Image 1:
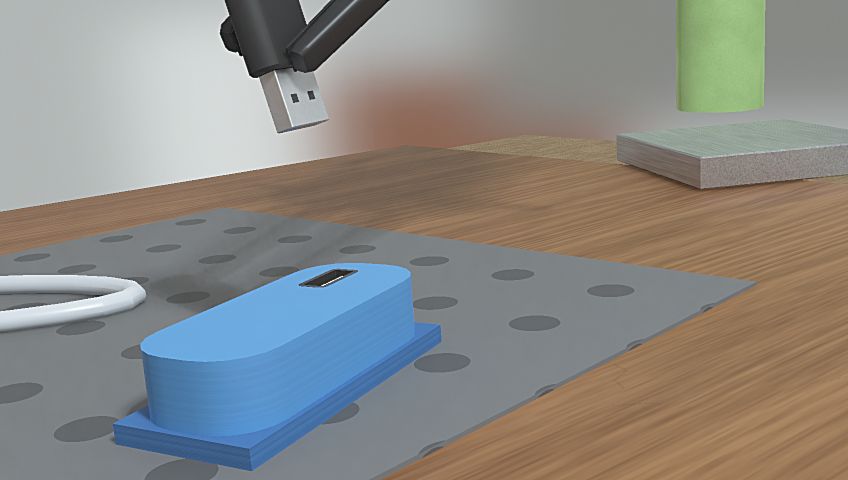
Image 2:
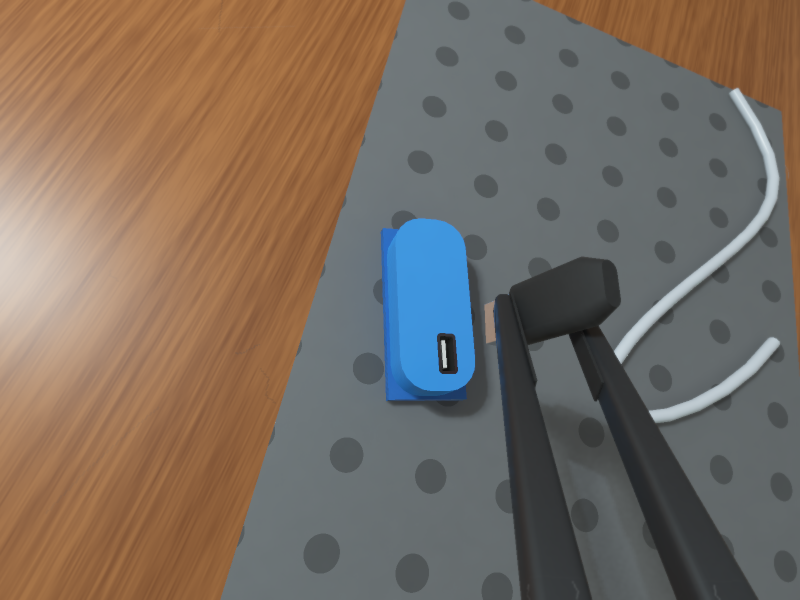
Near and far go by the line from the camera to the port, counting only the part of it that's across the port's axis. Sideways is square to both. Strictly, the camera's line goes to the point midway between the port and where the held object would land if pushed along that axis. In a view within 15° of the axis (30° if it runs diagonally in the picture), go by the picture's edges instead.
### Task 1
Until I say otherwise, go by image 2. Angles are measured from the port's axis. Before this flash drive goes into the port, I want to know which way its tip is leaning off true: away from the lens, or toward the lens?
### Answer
Toward the lens
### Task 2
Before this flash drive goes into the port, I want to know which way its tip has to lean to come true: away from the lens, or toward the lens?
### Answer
Away from the lens
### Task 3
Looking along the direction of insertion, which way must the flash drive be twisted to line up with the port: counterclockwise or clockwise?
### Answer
counterclockwise
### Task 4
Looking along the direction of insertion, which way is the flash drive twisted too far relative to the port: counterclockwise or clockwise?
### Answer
clockwise
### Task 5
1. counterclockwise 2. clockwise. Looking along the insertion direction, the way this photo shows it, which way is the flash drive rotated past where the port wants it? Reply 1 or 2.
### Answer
2
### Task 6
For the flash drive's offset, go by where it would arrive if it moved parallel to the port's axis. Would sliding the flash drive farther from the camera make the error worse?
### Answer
Yes
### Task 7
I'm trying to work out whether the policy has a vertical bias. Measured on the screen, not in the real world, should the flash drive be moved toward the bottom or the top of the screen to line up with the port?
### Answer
Bottom
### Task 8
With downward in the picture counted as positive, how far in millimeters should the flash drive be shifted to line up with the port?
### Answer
+0.7 mm
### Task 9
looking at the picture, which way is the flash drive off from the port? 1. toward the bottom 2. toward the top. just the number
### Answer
2
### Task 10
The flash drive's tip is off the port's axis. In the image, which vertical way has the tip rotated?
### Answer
Up
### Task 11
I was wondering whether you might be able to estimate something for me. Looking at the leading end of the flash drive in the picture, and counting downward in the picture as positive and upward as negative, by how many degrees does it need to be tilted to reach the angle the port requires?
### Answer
+8.0°
